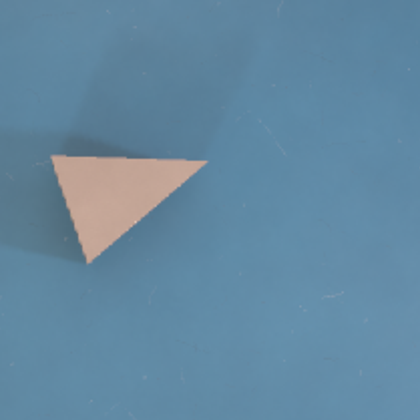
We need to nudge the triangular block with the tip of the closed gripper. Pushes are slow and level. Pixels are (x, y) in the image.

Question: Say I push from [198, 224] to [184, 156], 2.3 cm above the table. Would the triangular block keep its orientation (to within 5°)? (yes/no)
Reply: no
